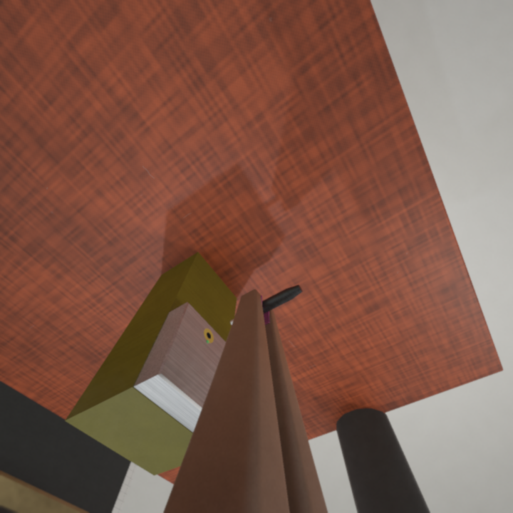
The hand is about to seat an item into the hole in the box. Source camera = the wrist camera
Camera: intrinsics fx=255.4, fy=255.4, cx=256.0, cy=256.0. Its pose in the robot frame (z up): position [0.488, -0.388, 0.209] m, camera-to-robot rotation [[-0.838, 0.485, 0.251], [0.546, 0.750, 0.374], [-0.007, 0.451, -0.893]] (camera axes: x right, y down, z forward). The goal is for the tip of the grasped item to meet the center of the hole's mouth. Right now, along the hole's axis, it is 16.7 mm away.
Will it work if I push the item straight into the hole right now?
Yes. It's lined up and straight, so guide it straight in.

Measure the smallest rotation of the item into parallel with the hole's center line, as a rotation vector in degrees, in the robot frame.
[0, 0, 0]

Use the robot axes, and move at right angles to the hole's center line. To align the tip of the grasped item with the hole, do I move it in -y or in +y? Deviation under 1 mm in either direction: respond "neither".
neither

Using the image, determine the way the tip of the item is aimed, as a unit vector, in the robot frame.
[1.00, 0.00, 0.00]
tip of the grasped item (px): (231, 323)
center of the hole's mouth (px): (208, 335)
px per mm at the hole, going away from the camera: 0.9
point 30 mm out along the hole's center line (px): (250, 314)
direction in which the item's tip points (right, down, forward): [-0.84, 0.48, 0.25]
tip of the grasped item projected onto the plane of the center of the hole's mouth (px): (208, 335)
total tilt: 0.1°
